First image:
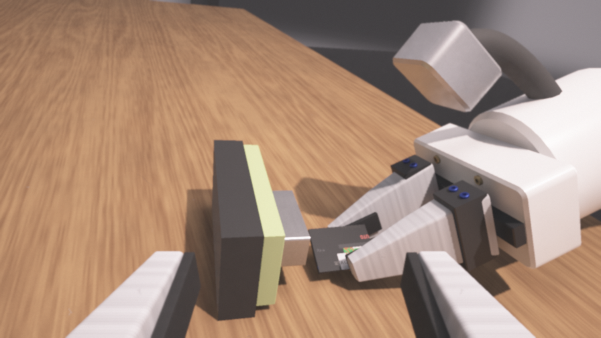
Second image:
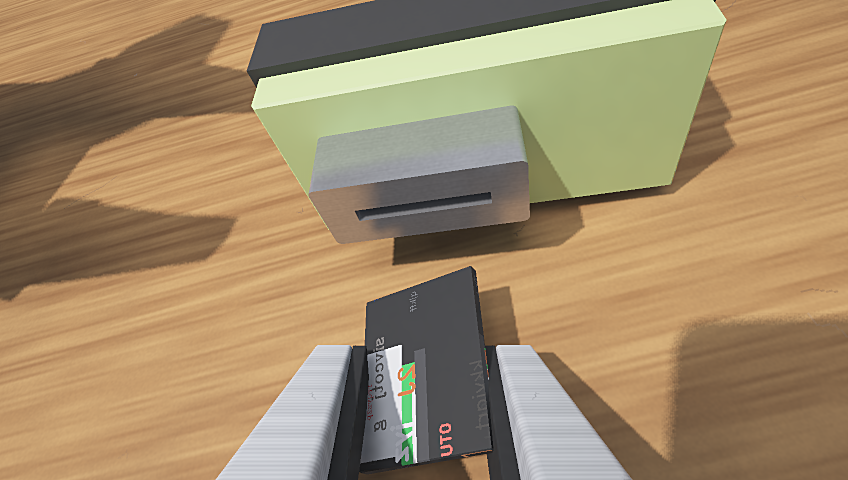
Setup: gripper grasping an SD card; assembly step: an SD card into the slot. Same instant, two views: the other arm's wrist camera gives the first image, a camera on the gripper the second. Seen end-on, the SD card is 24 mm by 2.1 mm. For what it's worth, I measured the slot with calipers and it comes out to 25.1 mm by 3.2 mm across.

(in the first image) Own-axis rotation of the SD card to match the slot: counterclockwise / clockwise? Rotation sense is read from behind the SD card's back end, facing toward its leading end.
Clockwise
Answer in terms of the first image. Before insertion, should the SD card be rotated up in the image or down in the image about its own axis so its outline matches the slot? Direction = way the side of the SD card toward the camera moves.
Up
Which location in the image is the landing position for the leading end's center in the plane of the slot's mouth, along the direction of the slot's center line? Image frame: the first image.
(296, 251)
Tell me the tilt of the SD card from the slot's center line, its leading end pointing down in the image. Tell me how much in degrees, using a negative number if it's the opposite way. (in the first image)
+2
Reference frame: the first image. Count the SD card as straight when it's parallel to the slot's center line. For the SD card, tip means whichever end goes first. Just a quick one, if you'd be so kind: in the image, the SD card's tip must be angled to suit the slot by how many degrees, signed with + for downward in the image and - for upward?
-2°
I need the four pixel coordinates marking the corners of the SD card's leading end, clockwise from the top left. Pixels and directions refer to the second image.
(366, 302), (470, 264), (475, 270), (372, 306)
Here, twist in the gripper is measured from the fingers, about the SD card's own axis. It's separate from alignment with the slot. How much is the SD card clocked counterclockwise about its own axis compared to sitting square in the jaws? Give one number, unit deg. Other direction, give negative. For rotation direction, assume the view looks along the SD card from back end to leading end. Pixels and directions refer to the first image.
+32
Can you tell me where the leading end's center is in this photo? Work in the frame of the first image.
(313, 250)
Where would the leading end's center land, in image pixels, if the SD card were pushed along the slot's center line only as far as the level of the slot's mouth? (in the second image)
(418, 249)
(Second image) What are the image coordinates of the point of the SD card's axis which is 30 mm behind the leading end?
(424, 449)
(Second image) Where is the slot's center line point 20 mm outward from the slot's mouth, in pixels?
(423, 305)
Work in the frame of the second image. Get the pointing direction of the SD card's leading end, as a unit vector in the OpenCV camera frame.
[-0.03, -0.80, 0.60]
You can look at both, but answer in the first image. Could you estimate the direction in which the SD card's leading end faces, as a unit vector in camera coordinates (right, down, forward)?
[-0.96, 0.03, -0.28]
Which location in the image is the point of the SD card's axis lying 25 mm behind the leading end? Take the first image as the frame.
(358, 246)
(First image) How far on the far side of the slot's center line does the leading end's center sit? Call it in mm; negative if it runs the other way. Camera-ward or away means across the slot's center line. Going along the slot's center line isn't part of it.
+6
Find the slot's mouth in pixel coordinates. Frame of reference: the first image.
(298, 225)
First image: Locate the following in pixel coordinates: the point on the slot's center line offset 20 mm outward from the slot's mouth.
(336, 223)
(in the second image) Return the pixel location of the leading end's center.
(418, 286)
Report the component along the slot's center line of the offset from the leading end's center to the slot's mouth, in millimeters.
9 mm
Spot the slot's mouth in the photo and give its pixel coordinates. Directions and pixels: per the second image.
(422, 207)
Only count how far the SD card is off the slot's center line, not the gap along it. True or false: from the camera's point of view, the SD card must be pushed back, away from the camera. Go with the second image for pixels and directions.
False
